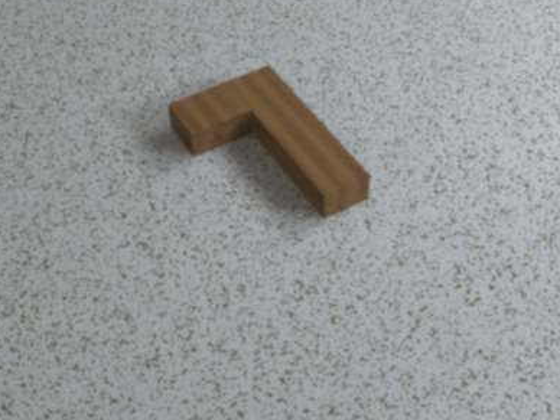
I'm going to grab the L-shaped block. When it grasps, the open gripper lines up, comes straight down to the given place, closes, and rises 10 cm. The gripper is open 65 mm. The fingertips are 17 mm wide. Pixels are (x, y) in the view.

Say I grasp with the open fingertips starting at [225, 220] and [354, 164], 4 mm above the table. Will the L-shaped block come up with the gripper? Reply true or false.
true
